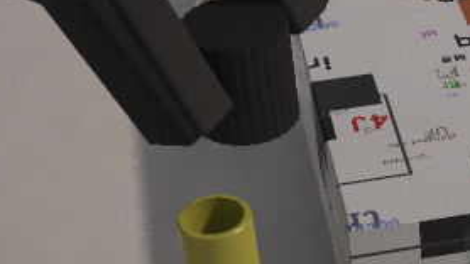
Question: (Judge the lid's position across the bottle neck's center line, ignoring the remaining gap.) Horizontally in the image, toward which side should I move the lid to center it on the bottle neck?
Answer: The left.

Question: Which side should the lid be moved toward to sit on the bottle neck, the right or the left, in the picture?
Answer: left

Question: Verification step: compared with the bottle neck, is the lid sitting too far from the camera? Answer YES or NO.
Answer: YES

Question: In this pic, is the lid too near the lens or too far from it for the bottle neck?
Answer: Too far
